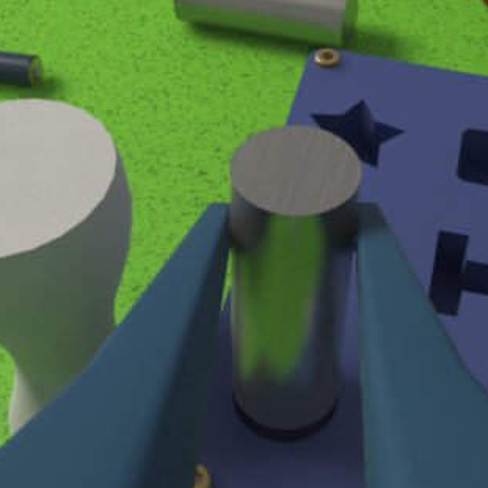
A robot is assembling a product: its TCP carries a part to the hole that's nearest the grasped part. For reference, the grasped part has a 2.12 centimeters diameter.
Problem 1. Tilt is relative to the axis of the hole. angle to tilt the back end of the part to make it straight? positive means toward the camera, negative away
+4°
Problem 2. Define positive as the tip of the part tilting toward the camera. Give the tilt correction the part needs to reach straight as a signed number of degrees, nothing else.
-4
